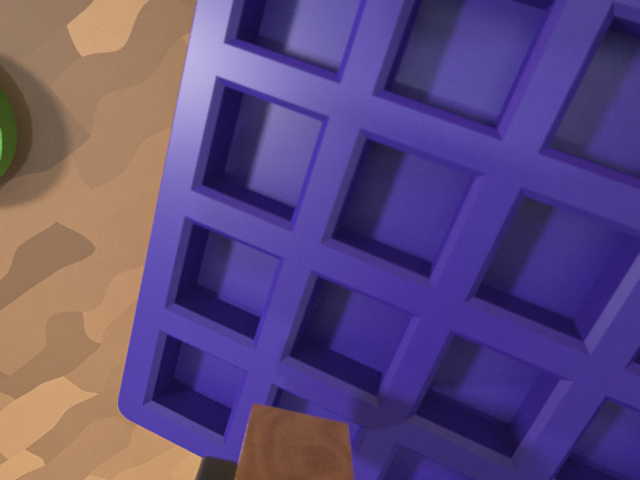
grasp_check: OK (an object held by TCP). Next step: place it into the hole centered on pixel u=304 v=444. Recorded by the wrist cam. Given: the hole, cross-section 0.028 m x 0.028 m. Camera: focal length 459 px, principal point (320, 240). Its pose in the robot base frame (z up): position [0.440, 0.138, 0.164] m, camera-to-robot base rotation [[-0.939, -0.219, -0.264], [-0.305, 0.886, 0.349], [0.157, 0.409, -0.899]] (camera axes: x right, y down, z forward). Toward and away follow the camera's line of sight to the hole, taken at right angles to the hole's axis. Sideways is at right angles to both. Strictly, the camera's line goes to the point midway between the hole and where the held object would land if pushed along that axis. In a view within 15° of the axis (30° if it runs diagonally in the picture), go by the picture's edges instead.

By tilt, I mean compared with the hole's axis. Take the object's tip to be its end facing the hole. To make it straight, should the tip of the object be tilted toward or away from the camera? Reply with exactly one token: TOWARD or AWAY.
TOWARD
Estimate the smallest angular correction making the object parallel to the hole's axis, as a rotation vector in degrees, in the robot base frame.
[-7, 14, 4]
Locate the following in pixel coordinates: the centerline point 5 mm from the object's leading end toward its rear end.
(288, 466)
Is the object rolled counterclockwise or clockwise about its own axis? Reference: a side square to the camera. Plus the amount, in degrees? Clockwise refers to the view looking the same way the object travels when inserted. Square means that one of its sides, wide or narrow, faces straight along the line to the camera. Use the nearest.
9° clockwise
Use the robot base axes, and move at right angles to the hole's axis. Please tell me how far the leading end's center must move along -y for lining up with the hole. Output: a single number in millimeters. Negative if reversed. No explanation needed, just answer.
-18.9
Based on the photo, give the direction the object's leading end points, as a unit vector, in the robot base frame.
[-0.20, 0.14, -0.97]
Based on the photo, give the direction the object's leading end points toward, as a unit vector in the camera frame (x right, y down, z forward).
[-0.01, -0.23, 0.97]
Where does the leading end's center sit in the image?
(289, 452)
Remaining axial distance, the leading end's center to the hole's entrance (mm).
24.2 mm
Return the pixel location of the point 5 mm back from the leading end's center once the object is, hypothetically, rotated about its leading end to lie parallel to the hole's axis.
(282, 466)
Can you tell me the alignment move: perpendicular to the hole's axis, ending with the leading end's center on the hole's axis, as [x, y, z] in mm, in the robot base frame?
[-1.7, 18.9, 0.9]
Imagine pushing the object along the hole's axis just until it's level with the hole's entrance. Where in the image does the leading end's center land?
(316, 395)
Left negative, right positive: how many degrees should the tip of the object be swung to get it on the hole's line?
14°
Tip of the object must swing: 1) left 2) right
2
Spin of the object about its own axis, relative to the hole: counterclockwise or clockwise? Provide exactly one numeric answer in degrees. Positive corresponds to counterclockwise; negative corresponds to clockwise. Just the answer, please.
5
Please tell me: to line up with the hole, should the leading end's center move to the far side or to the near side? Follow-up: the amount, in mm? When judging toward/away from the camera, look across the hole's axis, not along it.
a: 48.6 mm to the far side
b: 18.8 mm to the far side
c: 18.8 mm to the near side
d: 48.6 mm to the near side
b
